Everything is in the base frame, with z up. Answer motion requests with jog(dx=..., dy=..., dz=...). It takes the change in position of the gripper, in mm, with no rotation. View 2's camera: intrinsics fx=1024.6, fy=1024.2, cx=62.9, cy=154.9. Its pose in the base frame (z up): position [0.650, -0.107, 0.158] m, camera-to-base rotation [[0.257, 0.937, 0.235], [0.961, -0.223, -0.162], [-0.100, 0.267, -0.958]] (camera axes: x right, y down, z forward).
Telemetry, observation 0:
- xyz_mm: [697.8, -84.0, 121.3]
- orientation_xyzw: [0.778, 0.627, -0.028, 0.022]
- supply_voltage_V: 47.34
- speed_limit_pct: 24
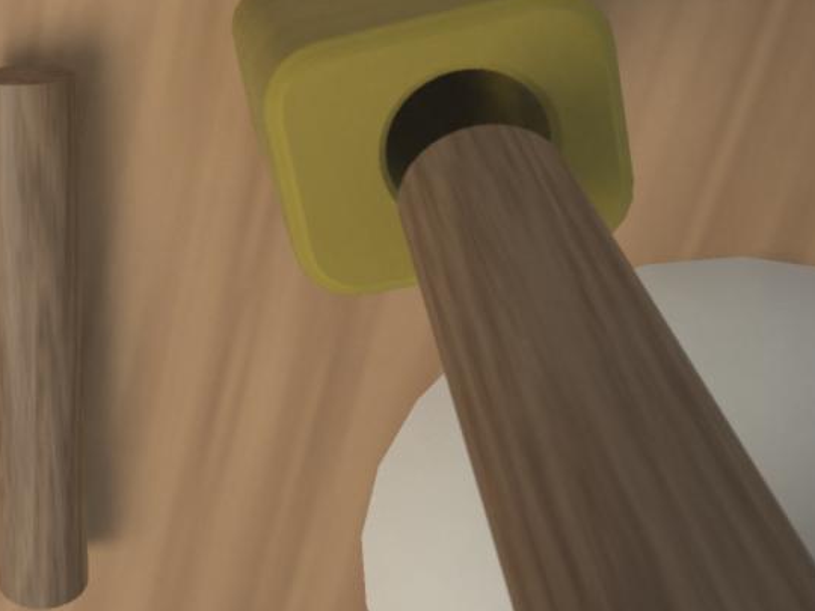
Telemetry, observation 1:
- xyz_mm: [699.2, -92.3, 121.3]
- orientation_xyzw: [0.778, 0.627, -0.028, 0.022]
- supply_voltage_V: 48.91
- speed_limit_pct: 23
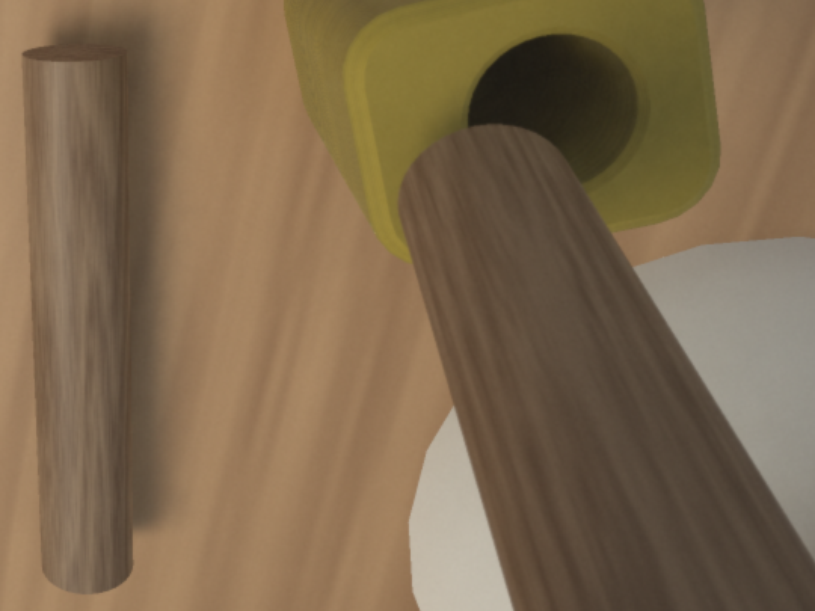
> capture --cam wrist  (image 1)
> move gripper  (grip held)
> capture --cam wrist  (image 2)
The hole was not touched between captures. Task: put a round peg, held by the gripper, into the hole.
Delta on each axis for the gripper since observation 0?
[1.4, -8.3, 0.0]
